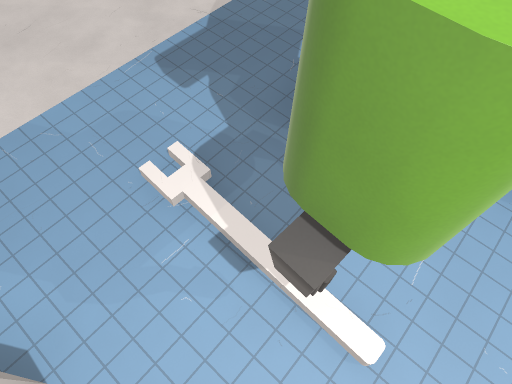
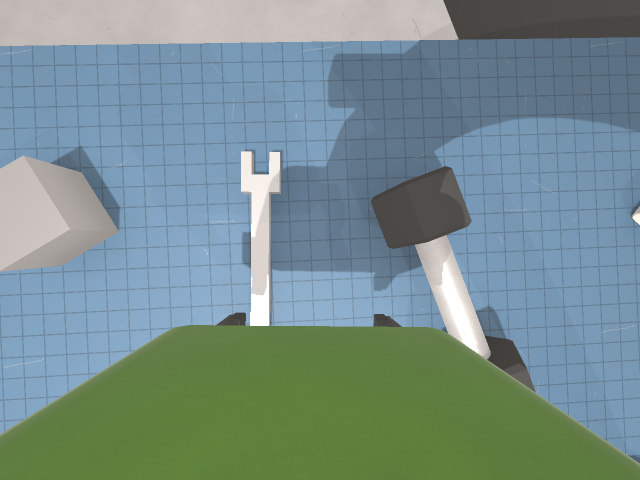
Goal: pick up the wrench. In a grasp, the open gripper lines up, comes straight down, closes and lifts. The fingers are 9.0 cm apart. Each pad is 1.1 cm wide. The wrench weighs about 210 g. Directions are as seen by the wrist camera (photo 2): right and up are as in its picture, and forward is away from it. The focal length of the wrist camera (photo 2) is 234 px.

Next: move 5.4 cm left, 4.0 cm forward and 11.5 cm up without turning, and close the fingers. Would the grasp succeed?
Yes

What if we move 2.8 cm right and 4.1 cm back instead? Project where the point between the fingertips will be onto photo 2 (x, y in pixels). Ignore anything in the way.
[360, 349]

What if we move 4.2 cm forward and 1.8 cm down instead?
[312, 326]

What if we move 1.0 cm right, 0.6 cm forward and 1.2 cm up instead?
[323, 303]

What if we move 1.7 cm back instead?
[309, 332]

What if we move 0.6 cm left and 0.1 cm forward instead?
[301, 322]
